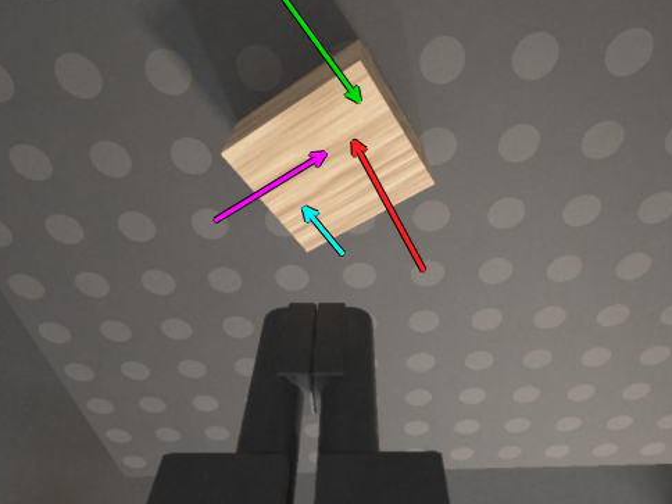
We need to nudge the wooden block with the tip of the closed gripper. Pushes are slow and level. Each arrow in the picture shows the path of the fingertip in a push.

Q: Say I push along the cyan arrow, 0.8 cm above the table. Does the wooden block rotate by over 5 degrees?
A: Yes
